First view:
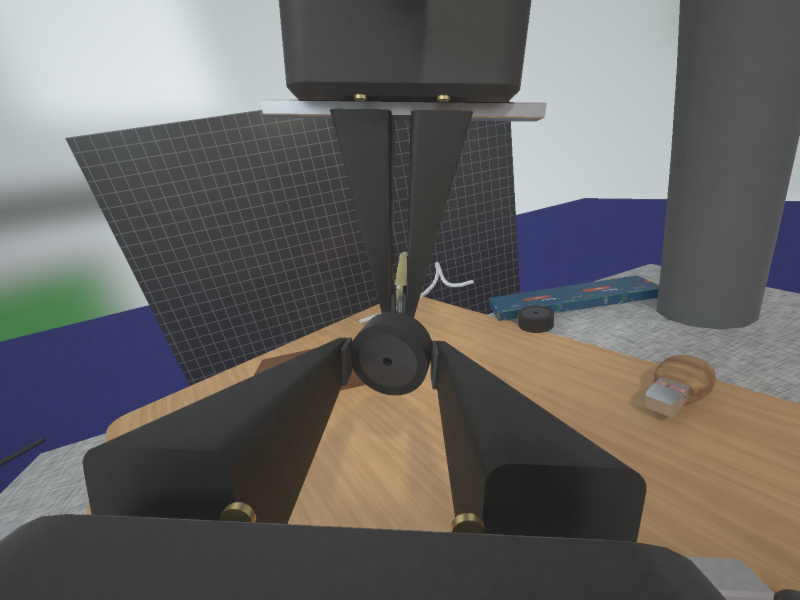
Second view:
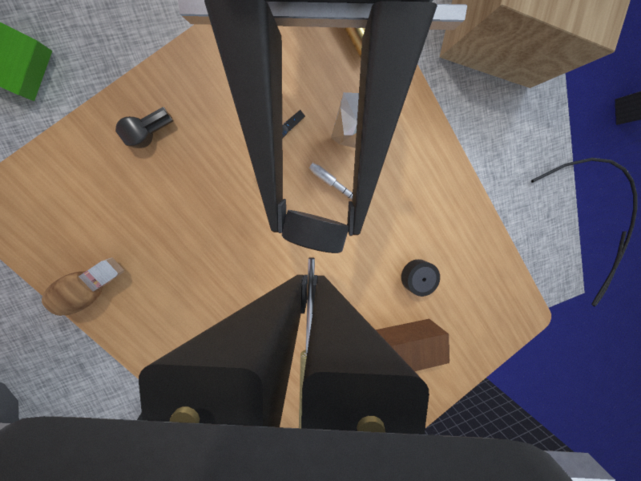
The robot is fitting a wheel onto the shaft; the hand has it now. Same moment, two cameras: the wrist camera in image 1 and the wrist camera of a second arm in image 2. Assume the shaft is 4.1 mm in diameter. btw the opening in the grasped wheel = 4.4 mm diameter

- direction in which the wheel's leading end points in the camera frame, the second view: [-0.26, 0.96, 0.14]
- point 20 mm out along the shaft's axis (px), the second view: (312, 222)
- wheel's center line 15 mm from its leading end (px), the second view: (318, 218)
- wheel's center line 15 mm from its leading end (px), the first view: (387, 361)
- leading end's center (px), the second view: (312, 243)
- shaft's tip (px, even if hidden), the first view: (397, 333)
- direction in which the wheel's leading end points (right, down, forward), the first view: [0.26, -0.36, 0.90]
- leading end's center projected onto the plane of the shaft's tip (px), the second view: (311, 256)
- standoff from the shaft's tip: 7.5 mm

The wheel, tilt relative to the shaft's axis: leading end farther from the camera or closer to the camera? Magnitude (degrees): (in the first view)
closer, 2°

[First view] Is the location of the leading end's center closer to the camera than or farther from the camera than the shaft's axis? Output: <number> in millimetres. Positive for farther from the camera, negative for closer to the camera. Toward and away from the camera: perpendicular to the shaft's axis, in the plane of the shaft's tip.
2.1

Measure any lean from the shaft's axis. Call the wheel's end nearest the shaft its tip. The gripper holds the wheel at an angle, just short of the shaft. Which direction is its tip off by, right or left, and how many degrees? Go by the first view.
Right, 13 degrees

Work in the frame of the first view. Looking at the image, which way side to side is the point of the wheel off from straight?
Right
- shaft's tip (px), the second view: (311, 257)
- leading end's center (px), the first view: (396, 344)
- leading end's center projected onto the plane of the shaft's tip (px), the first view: (397, 337)

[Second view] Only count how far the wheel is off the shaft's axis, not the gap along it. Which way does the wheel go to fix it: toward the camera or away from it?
Toward the camera, 2.1 mm.
